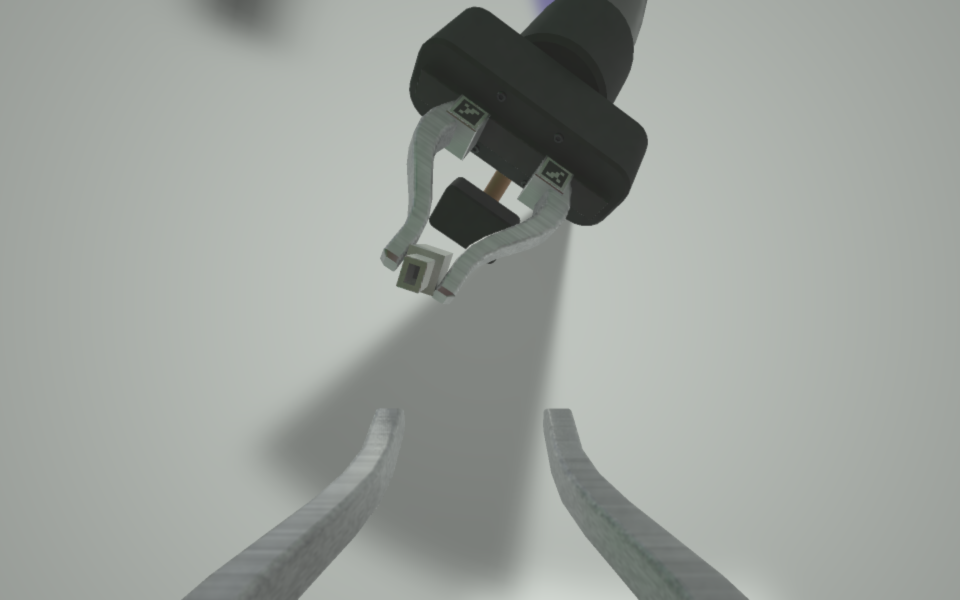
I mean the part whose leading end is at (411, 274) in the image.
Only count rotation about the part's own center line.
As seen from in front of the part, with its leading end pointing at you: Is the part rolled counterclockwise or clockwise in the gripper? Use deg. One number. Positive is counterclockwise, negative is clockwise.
16

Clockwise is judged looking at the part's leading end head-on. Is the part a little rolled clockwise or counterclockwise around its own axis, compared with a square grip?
Counterclockwise

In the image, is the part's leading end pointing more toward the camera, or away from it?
Toward
